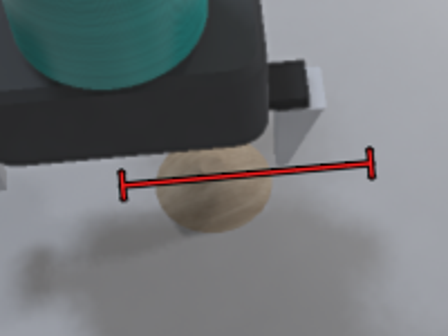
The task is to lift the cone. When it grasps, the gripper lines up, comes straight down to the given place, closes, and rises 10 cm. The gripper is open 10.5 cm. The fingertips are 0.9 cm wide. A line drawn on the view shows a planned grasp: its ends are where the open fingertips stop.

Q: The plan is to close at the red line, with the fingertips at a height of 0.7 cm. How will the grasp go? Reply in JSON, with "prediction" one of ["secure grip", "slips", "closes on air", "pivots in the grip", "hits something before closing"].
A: {"prediction": "slips"}
